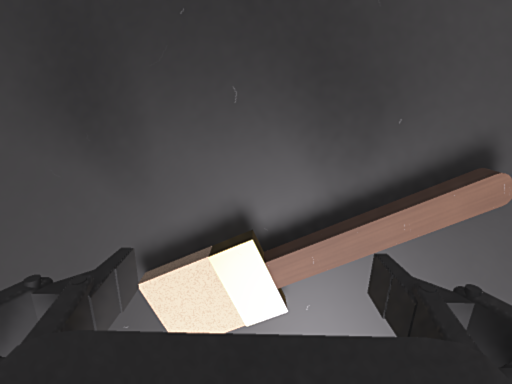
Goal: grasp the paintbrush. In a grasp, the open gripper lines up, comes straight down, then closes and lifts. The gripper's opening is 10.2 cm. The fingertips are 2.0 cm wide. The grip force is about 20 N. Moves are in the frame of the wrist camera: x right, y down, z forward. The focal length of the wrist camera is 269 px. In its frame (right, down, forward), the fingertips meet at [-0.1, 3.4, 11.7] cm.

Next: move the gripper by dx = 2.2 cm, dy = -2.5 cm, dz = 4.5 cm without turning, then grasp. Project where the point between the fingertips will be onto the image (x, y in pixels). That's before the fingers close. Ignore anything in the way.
[290, 206]

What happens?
A finger hits the paintbrush on the way in.
